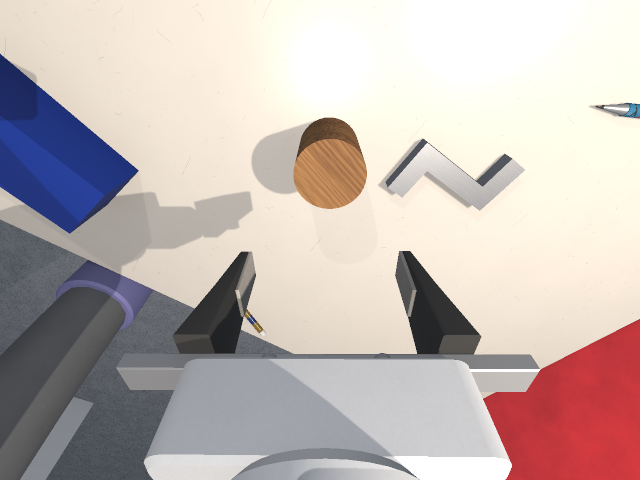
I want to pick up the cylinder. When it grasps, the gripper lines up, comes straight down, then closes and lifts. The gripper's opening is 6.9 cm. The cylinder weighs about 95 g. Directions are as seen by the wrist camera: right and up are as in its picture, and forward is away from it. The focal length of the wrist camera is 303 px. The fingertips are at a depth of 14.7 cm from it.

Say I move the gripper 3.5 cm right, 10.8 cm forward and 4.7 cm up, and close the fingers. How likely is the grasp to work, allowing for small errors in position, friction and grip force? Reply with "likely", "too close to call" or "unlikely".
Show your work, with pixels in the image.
Open fingertips: (324, 197) and (406, 197)
Their height above the table: 4.8 cm
Way in: a finger hits the cylinder at (322, 208).
Answer: unlikely
